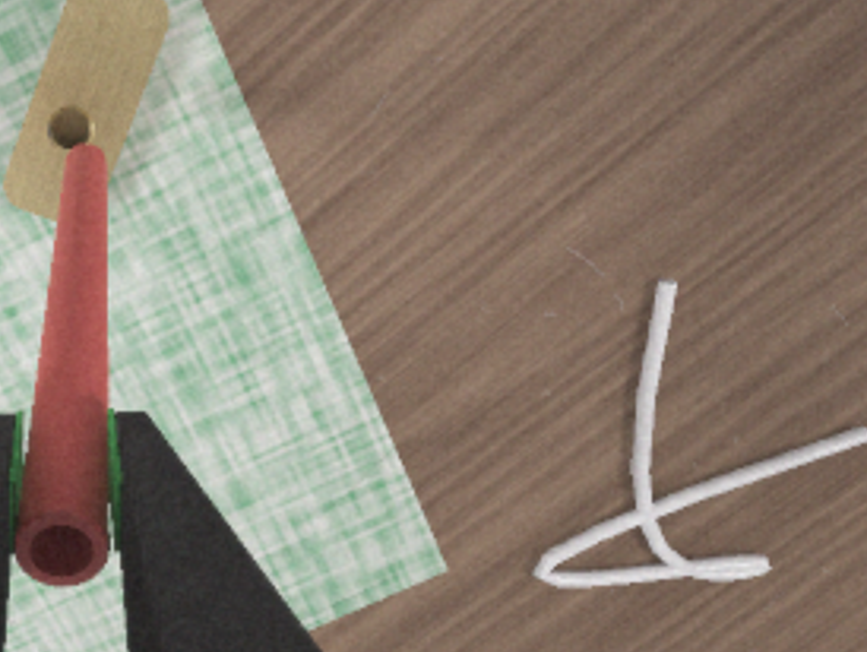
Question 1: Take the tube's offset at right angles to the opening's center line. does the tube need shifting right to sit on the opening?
no
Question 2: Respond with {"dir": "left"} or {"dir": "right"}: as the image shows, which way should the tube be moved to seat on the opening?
{"dir": "left"}
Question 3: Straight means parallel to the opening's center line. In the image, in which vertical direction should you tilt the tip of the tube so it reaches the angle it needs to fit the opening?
Down
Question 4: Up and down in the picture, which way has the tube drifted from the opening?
Down
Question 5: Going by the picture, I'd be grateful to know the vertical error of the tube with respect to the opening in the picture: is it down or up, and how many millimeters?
Down, 2.0 mm
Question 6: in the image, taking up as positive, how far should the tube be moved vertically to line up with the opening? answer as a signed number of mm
+2.0 mm
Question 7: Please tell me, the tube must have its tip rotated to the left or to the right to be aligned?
To the left.
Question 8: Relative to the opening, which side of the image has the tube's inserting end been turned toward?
Right
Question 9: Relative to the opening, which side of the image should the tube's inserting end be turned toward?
Left
